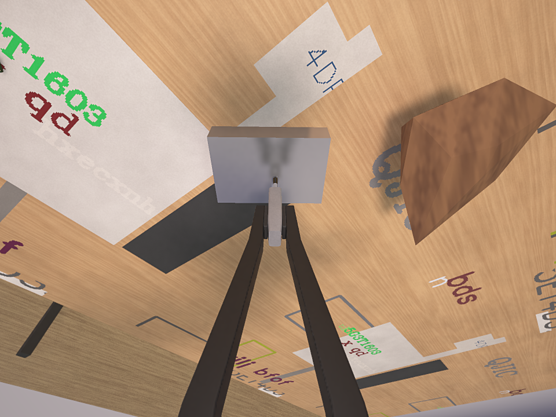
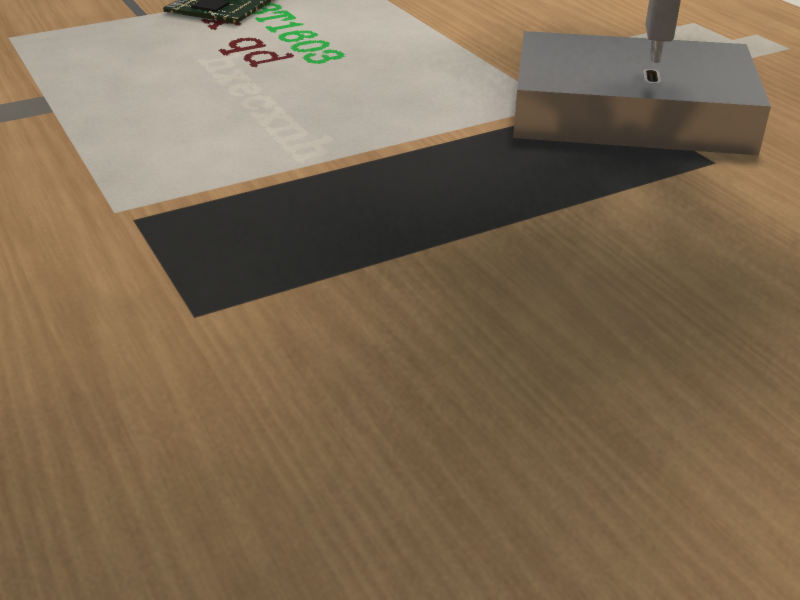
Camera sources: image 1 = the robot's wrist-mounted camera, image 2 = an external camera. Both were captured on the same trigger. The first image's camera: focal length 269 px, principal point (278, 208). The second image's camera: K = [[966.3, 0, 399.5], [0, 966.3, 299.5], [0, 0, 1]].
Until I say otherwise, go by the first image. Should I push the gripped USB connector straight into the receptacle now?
Yes. It's lined up and straight, so guide it straight in.
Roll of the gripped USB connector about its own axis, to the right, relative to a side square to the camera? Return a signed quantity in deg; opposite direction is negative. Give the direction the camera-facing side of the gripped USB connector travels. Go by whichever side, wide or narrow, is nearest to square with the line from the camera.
-0.1
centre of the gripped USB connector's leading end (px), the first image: (275, 188)
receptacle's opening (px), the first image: (275, 183)
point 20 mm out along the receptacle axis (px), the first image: (275, 203)
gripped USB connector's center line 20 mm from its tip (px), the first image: (275, 210)
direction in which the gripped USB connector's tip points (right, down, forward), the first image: [0.00, -0.64, 0.77]
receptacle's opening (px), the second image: (652, 76)
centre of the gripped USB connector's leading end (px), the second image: (655, 57)
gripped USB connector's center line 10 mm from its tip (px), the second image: (660, 22)
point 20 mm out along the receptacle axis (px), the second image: (663, 6)
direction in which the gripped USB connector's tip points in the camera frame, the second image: [-0.01, 0.81, 0.59]
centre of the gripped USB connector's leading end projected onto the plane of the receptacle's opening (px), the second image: (651, 76)
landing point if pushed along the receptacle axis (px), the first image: (275, 183)
